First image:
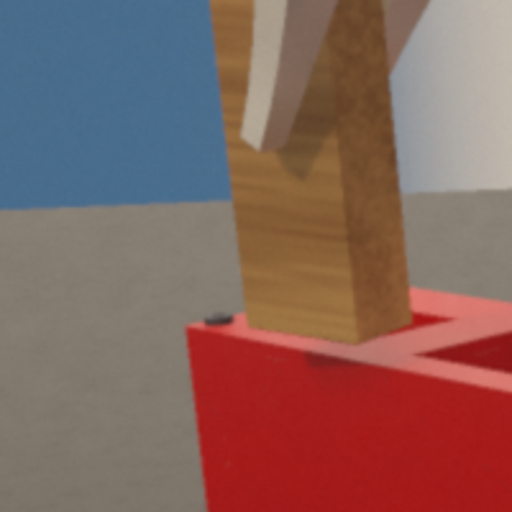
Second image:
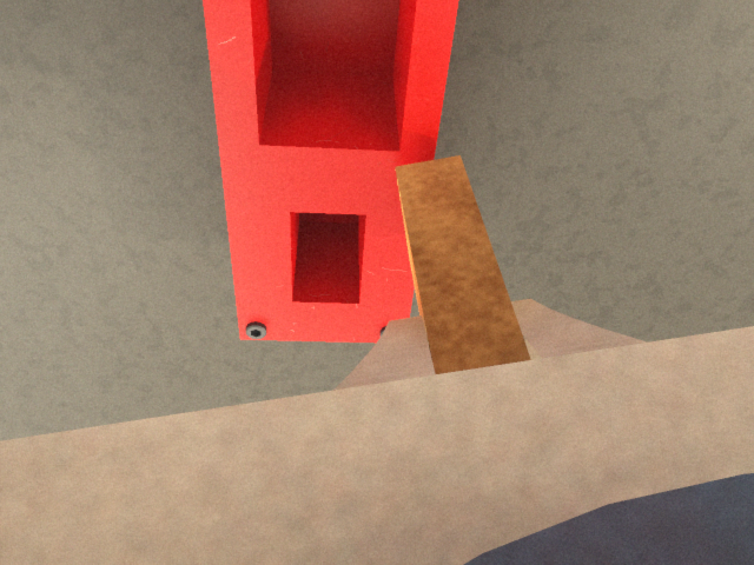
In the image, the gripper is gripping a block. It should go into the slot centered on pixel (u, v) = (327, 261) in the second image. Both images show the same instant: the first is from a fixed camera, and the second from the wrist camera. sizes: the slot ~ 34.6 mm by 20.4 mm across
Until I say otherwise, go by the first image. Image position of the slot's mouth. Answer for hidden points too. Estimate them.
x=374, y=319

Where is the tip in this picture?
x=329, y=326

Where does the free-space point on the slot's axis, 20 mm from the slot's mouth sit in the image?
x=365, y=229

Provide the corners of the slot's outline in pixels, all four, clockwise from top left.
x=290, y=320, x=367, y=303, x=459, y=319, x=381, y=337

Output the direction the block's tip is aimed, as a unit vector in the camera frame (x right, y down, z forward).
[0.05, 0.96, 0.28]

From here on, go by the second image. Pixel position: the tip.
x=433, y=210

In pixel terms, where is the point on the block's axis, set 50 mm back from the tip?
x=468, y=352

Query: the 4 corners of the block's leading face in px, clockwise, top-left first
x=394, y=165, x=460, y=154, x=467, y=251, x=409, y=260

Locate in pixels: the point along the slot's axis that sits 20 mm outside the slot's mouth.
x=325, y=311

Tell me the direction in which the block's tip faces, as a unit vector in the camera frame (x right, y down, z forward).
[-0.08, -0.65, 0.76]

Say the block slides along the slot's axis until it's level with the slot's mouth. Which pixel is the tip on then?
x=431, y=196

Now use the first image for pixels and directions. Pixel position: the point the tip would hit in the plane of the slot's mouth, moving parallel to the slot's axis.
x=332, y=356

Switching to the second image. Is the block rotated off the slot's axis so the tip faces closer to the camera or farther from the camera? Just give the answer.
Farther

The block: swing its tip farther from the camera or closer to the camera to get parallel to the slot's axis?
Closer

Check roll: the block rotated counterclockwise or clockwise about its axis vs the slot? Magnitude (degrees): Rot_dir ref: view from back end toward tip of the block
Counterclockwise, 13°

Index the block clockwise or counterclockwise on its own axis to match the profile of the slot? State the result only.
Clockwise

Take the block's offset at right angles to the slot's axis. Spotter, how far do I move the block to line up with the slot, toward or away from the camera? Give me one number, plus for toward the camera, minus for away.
-21.4 mm

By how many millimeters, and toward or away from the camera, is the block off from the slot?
21.4 mm toward the camera.

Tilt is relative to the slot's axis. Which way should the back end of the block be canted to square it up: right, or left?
It should be canted left.

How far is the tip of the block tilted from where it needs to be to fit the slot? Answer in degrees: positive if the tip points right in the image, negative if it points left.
-3°

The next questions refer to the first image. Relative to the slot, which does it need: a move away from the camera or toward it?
away

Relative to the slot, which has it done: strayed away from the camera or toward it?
toward
